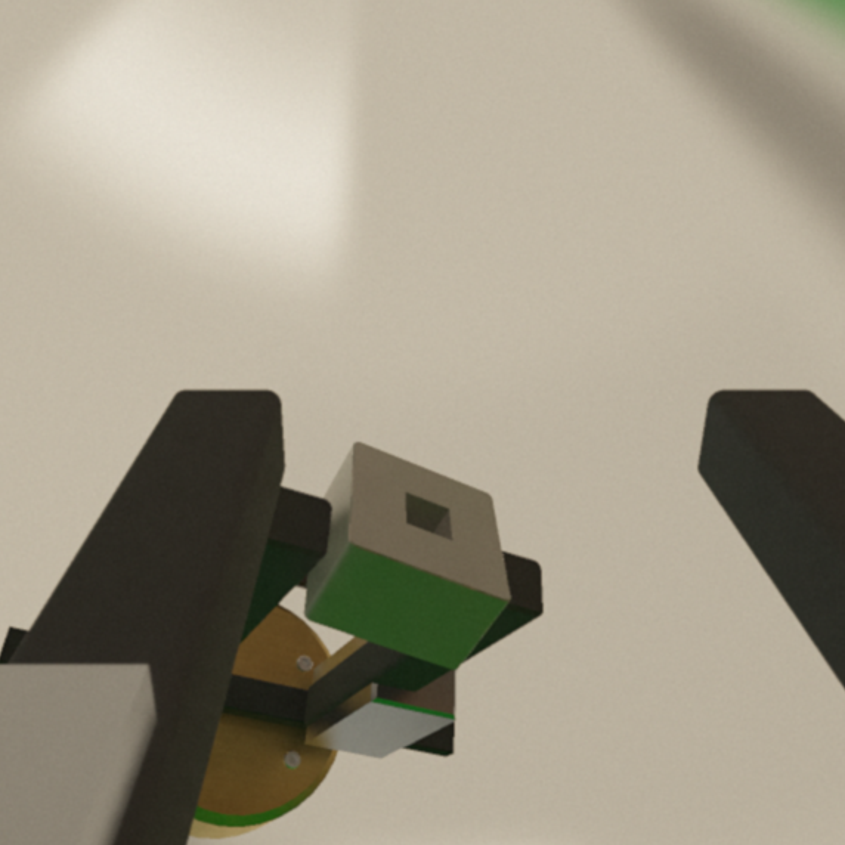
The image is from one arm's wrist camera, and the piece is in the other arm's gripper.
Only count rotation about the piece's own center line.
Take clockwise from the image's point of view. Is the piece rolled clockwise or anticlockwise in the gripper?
clockwise

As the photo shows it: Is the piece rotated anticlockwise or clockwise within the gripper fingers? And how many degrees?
6° clockwise

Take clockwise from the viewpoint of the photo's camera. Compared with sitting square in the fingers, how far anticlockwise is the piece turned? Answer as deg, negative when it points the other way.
-6

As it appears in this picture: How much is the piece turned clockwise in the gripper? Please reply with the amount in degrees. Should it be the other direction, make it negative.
6
